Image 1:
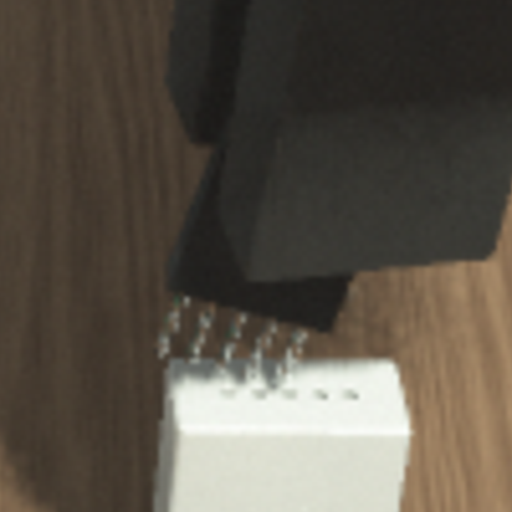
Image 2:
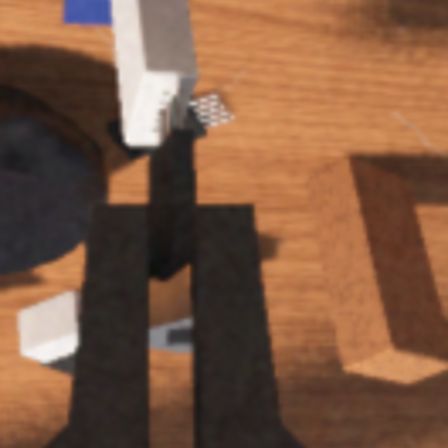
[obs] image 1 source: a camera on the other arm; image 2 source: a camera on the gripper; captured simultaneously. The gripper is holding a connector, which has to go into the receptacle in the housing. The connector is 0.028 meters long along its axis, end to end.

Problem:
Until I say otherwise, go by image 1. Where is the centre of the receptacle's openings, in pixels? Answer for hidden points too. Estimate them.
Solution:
[288, 392]
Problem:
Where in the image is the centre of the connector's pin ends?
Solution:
[219, 366]
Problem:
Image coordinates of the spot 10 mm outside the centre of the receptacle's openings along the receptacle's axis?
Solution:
[300, 295]
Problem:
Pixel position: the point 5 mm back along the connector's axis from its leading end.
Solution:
[238, 321]
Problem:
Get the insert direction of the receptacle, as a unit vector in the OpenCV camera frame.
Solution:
[-0.06, 0.88, 0.47]
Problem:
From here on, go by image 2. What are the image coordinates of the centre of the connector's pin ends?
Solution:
[170, 102]
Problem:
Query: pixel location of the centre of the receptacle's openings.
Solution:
[160, 112]
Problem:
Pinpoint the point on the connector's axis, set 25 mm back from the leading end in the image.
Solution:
[170, 251]
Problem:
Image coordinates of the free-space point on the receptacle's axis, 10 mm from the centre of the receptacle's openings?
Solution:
[167, 162]
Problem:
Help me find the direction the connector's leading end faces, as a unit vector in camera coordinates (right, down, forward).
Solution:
[0.00, -0.97, 0.24]
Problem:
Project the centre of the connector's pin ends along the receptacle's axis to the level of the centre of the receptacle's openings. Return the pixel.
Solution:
[168, 89]
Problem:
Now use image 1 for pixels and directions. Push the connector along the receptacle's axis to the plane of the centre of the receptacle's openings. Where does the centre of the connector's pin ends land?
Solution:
[216, 390]
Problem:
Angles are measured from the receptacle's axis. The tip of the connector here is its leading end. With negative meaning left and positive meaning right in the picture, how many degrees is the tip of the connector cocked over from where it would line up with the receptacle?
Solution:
-13°
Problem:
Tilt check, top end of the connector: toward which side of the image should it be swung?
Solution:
Left
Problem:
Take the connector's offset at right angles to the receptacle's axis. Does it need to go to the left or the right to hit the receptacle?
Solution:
right
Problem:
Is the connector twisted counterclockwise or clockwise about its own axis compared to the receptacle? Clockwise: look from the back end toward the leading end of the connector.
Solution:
clockwise
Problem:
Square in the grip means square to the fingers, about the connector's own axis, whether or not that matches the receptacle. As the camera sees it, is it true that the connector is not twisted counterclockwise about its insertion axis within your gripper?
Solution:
Yes
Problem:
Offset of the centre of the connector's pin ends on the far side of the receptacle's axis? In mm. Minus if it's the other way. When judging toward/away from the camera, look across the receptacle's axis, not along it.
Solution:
-1.0
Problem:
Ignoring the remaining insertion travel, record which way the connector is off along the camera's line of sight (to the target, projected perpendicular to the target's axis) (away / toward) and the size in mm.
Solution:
Toward, 1.0 mm
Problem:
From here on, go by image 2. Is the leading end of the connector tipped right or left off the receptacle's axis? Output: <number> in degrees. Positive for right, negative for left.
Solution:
7
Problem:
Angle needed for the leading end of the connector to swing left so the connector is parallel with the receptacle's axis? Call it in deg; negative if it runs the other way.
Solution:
7
